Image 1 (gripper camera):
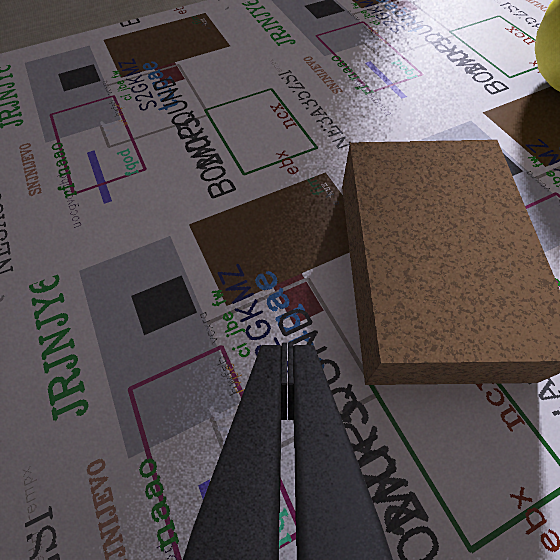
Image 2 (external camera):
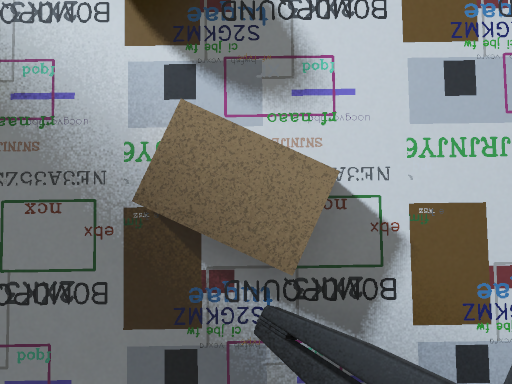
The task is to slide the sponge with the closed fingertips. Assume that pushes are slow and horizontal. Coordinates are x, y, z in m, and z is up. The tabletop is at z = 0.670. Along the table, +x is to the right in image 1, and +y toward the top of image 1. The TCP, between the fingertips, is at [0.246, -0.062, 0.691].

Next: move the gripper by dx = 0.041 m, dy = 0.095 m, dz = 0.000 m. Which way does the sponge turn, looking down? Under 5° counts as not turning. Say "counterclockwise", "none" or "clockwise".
clockwise

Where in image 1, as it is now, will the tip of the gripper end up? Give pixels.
[376, 152]

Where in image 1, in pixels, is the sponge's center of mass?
[436, 252]
